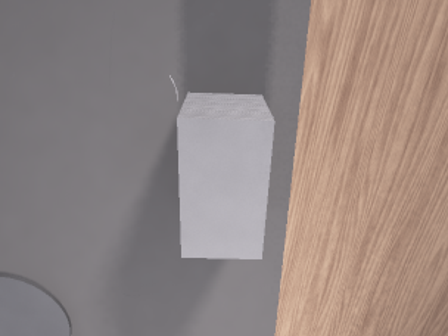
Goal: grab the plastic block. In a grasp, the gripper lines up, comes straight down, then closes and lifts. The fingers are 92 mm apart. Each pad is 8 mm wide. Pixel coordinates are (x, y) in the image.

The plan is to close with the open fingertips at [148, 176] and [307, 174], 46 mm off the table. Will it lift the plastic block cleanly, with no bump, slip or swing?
Yes
